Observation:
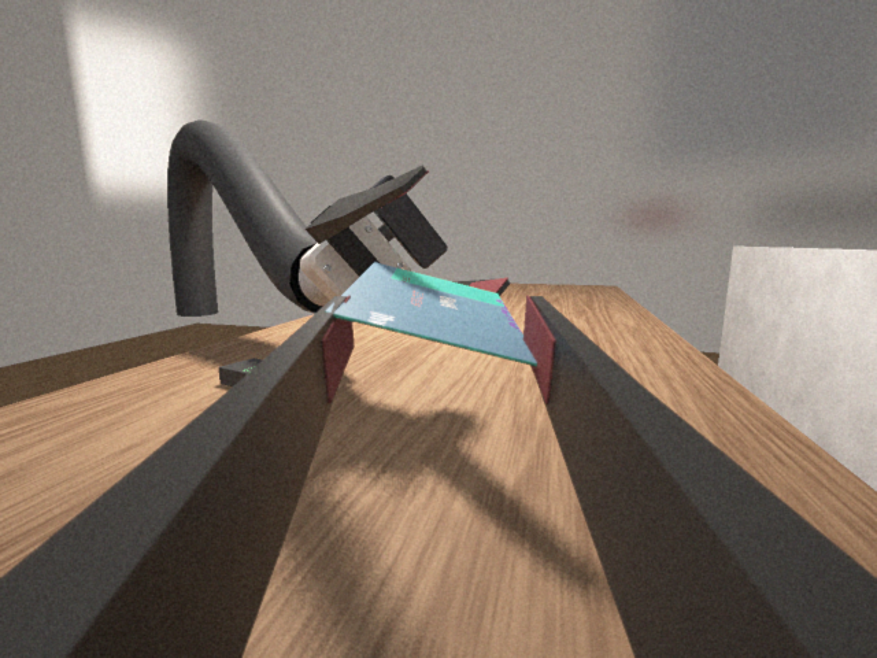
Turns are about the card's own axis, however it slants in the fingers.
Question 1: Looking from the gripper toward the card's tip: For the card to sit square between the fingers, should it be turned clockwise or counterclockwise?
counterclockwise
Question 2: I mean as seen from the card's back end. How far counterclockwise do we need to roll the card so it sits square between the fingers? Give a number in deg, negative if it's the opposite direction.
14
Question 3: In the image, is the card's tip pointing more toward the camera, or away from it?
away
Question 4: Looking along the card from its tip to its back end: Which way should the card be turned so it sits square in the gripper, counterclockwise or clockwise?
clockwise
